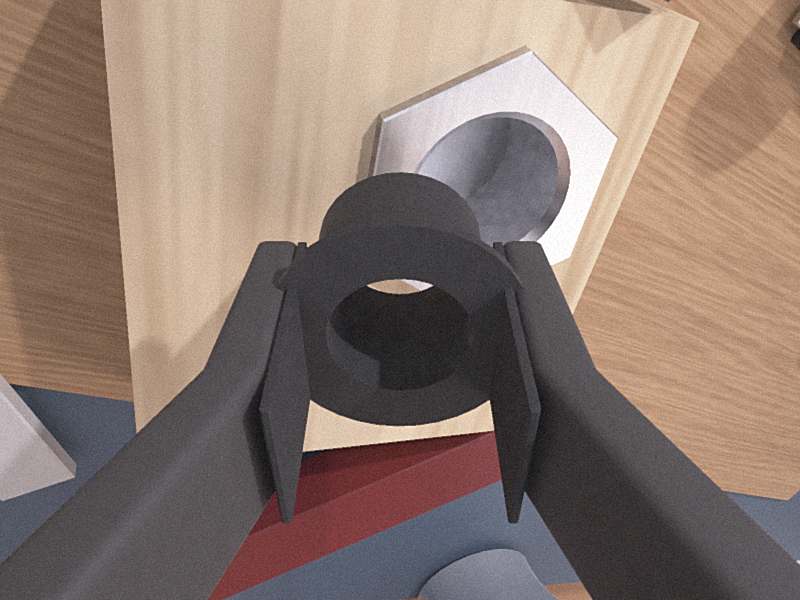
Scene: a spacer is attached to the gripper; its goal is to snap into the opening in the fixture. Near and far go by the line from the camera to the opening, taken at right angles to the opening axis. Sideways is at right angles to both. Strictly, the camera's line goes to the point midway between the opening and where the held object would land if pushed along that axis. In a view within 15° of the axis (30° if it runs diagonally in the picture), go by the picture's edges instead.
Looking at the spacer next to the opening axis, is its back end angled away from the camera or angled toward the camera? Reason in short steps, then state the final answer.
Leading end at x=399, y=245
20 mm back along its center line: x=399, y=311
If it were straight, that would be at x=434, y=310
The difference has a component of 14.4 px toward the camera
At about 4.45 px/mm, that's 14.4 / 4.45 = 3.2 mm
Its back end leans asin(3.2 / 20) = 9° that way, so its leading end points away from the camera
Answer: Toward
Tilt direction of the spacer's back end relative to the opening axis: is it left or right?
Left
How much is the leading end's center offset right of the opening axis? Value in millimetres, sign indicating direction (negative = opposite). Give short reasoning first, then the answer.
Leading end at x=399, y=245, opening at x=489, y=198
Gap along the axis ≈ 12.3 mm
Pushed straight in, it lands at x=382, y=213
Its miss has a component of 96.8 px left
Scale that way ≈ 4.83 px/mm
Offset = 96.8 / 4.83 = 20.0 mm
Answer: -20.0
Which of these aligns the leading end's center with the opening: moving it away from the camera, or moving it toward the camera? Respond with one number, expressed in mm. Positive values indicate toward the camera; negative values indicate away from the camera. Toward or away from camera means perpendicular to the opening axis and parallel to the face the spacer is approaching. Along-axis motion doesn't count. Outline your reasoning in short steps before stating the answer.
Leading end at x=399, y=245, opening at x=489, y=198
Gap along the axis ≈ 12.3 mm
Pushed straight in, it lands at x=382, y=213
Its miss has a component of 48.2 px toward the camera
Scale that way ≈ 3.89 px/mm
Offset = 48.2 / 3.89 = 12.4 mm
Answer: -12.4
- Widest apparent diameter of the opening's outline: 163 px
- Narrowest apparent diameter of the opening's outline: 125 px
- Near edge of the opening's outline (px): x=454, y=138
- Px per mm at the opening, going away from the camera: 3.7
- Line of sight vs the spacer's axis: 33 deg
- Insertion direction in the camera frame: [-0.29, -0.60, 0.75]
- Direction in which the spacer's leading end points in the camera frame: [0.00, -0.62, 0.79]
